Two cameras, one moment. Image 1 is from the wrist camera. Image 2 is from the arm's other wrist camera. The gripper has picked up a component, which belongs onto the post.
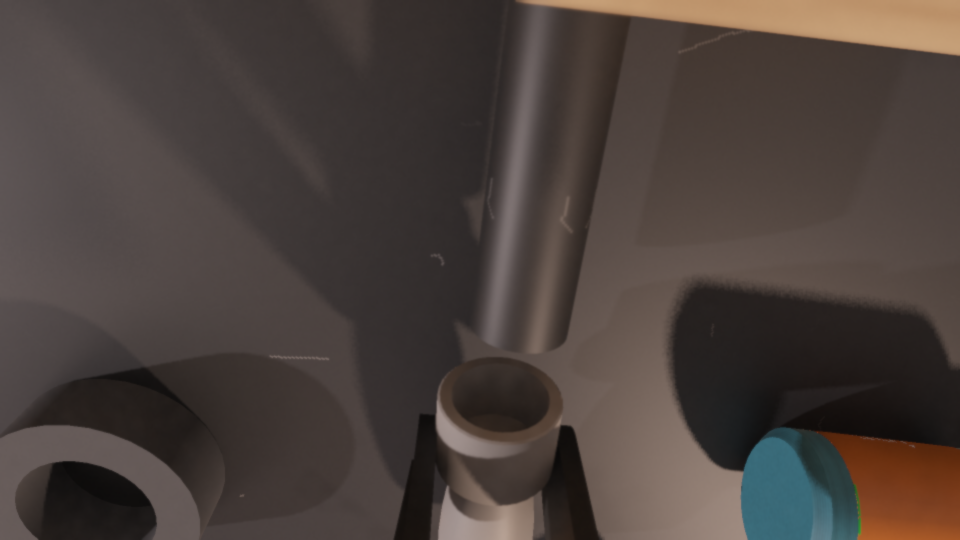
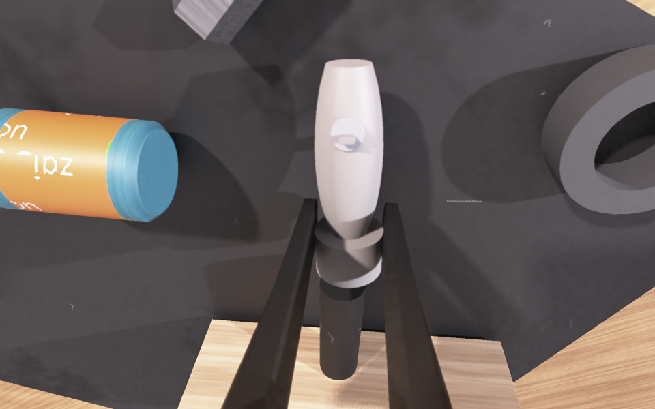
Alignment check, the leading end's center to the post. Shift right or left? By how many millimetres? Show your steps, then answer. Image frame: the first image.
Leading end at (500, 395), post at (518, 326)
Gap along the axis ≈ 10.4 mm
Pushed straight on, it lands at (509, 335)
Its miss has a component of 7.0 px left
Scale that way ≈ 6.97 px/mm
Offset = 7.0 / 6.97 = 1.0 mm
Answer: 1.0 mm right
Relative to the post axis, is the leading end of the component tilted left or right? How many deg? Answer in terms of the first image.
2° left
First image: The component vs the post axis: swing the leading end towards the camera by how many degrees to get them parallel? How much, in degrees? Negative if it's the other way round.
-7
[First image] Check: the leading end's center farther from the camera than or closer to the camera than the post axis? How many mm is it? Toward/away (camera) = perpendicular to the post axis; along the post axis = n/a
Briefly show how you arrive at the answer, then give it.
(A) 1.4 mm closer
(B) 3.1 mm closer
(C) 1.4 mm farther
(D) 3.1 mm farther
The first image: leading end at (500, 395), post at (518, 326)
The second image: leading end at (348, 266), post at (342, 282)
Let g be the gap along the axis, d the offset away from the first image's camera, and s the offset to the right in the first image
s ≈ -1.0 mm
In the first image it looks 10.6 mm out along the axis: 0.87 g - 0.5 d = 10.6
In the second image it looks 4.8 mm out along the axis: 0.67 g + 0.74 d - 0.1 s = 4.8
Solving: g = 10.4 mm, d = -3.1 mm
Answer: B
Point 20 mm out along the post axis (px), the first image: (501, 434)
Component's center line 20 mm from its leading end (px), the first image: (490, 486)
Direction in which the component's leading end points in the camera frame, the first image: [0.06, -0.85, -0.53]
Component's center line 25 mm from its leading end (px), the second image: (348, 189)
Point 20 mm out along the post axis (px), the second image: (345, 234)
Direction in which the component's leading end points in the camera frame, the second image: [0.02, 0.85, 0.52]
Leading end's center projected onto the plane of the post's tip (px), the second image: (347, 290)
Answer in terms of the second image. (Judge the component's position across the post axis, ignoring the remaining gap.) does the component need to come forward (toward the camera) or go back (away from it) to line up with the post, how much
back, 2.9 mm
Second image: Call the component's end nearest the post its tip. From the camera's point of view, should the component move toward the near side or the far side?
Toward the far side.
